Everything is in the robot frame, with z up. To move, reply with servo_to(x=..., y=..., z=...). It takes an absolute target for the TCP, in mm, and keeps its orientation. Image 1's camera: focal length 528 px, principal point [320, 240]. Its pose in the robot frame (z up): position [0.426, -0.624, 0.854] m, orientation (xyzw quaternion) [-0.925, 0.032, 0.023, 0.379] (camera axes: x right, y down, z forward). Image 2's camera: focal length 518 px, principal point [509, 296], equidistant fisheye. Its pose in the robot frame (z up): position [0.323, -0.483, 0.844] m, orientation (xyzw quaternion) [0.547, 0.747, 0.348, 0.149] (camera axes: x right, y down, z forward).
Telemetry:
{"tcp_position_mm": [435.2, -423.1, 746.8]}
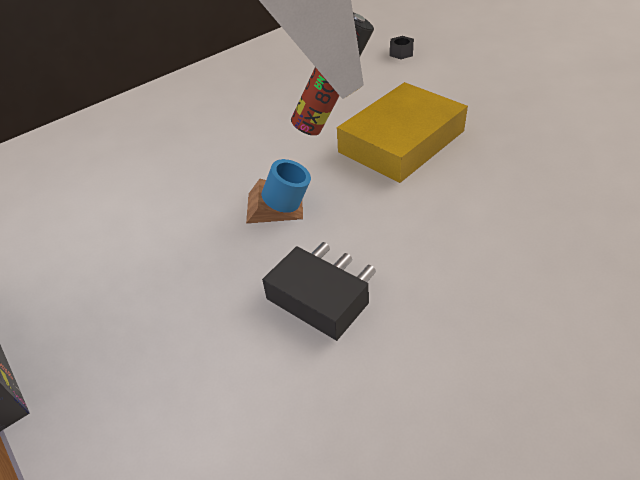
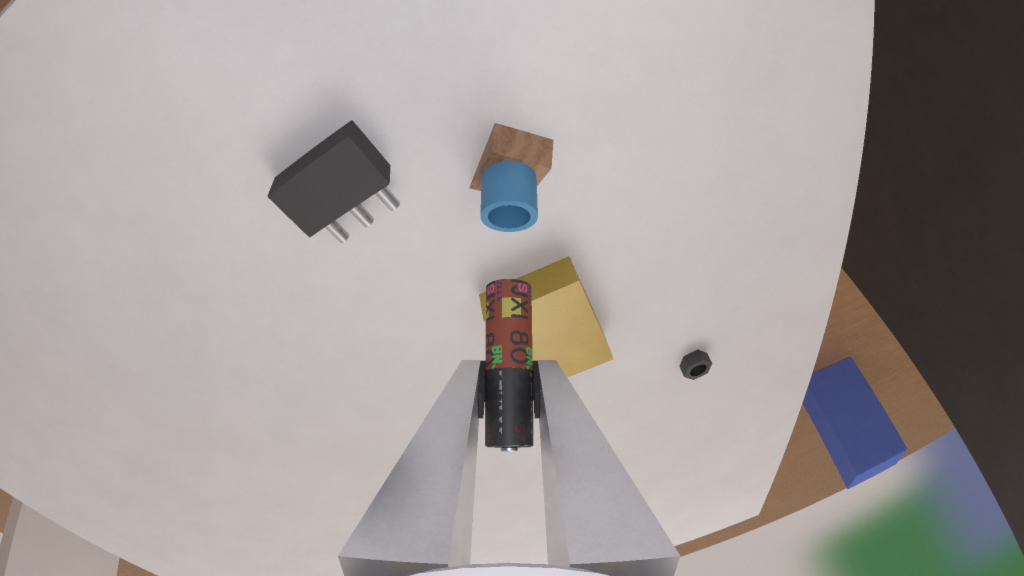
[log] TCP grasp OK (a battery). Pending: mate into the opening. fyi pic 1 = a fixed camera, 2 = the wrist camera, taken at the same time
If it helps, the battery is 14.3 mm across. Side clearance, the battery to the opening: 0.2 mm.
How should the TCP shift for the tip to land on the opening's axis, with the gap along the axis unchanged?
servo_to(x=437.3, y=-422.0, z=745.9)
